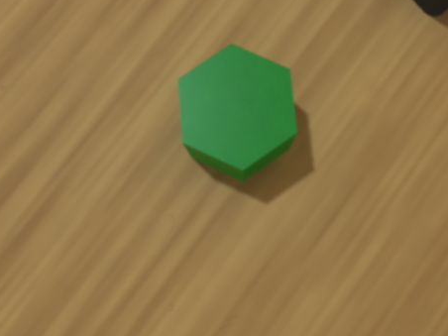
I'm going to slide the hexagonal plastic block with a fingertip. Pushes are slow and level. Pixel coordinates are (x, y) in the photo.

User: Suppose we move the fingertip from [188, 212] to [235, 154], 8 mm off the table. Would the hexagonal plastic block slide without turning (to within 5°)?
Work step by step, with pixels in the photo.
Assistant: In the photo, it goes mostly up.
The center of mass is at [237, 116].
The push's line passes right of the center of mass.
Pushing up, right of the center of mass, turns it counterclockwise.
Answer: No.
